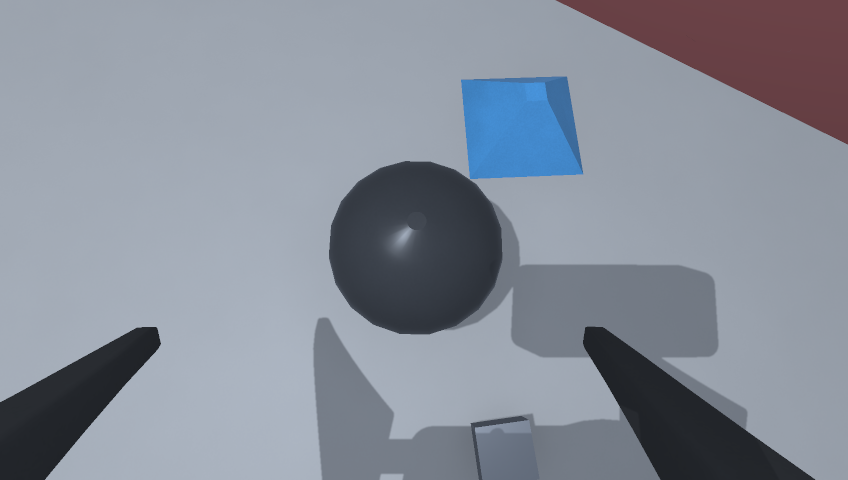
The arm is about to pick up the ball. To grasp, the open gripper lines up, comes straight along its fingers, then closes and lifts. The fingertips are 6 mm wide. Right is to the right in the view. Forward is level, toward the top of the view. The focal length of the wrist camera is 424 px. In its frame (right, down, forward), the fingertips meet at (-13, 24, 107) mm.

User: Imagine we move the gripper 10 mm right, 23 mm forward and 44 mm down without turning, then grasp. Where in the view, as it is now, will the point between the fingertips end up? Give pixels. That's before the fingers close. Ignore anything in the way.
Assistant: (412, 278)

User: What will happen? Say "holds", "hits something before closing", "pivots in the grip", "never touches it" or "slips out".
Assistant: holds

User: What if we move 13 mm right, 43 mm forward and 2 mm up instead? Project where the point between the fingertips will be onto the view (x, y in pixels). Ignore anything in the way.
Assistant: (426, 175)

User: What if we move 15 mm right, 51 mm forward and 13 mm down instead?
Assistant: (430, 170)

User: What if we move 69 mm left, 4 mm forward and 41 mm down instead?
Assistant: (184, 330)

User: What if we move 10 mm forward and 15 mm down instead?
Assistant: (379, 302)

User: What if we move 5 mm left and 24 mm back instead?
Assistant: (350, 438)

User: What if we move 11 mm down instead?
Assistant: (377, 337)

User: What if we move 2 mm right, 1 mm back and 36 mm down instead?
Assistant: (388, 343)
